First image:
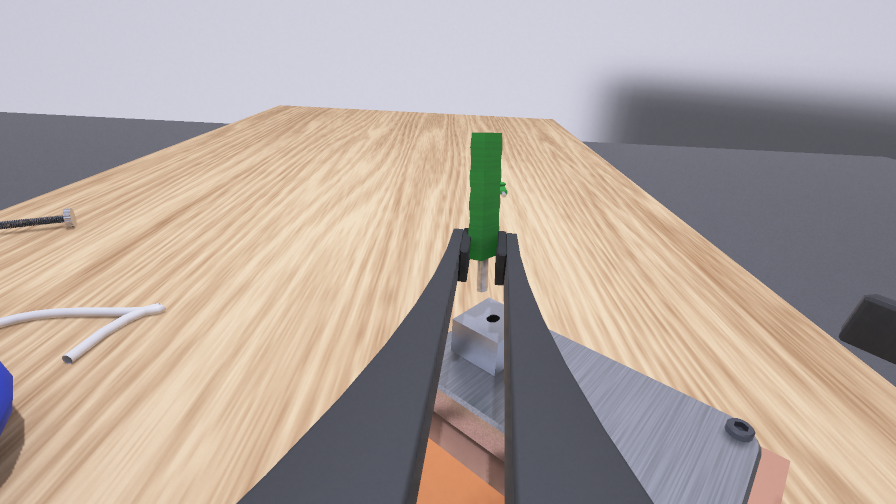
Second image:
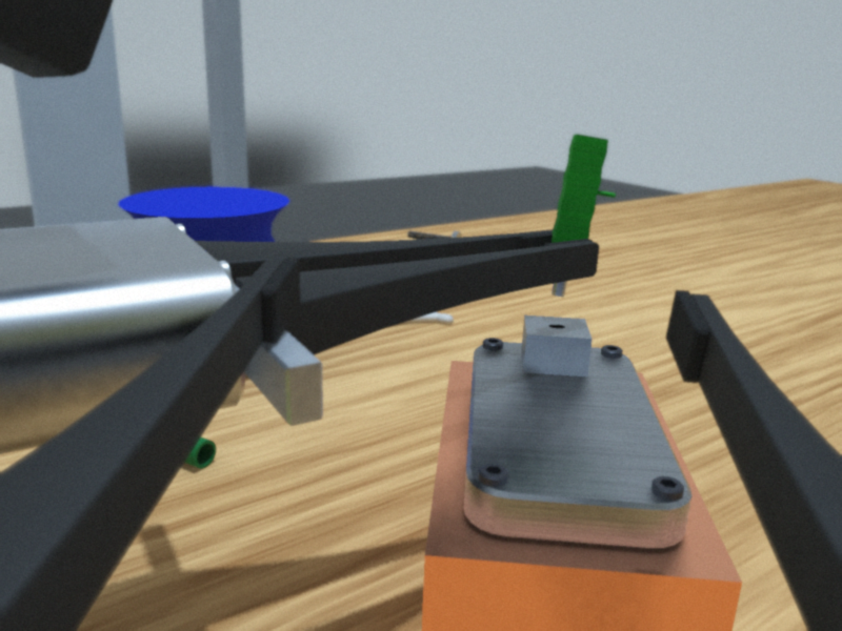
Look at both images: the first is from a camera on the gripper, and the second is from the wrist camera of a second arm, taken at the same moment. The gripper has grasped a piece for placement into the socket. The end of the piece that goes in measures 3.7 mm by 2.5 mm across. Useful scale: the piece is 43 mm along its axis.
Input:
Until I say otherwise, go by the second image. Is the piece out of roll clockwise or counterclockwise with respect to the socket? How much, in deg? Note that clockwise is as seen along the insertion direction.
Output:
6° counterclockwise

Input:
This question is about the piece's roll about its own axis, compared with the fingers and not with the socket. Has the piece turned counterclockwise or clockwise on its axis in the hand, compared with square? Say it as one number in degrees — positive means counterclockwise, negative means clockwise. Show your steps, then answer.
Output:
Across its leading end, its midline runs from (551, 294) to (564, 296)
Square in the fingers, that would run from (552, 295) to (562, 296)
So it's rolled about 30° clockwise
=> -30

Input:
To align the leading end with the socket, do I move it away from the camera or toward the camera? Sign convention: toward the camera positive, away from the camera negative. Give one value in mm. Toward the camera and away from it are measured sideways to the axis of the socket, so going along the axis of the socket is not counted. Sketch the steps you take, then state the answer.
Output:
The second image: leading end at (557, 295), socket at (556, 326)
The first image: leading end at (482, 290), socket at (493, 318)
Let g be the gap along the axis, d the offset away from the second image's camera, and s the offset to the right in the second image
s ≈ -0.6 mm
In the second image it looks 8.4 mm out along the axis: 0.94 g + 0.33 d = 8.4
In the first image it looks -4.0 mm across the axis (right is positive): -0.77 d + 0.63 s = -4.0
Solving: g = 7.3 mm, d = 4.7 mm
=> 4.7

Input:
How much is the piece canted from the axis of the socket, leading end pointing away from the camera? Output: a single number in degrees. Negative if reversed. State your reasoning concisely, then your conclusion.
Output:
If it were straight, the piece would be seen about 73° from end-on
It's seen about 83° from end-on
Its top leans 83 - 73 = 10° away from the camera, so its leading end points toward the camera
=> -10

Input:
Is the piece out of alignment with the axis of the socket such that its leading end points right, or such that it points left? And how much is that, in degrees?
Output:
6° left

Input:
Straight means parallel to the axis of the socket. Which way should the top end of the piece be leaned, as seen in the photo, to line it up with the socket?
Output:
Left
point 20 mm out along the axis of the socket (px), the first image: (500, 255)
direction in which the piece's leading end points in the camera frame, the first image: [-0.01, 0.97, 0.24]
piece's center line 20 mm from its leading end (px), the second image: (572, 223)
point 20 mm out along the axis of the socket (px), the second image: (563, 255)
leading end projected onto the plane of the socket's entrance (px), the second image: (555, 320)
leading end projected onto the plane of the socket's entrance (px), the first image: (480, 312)
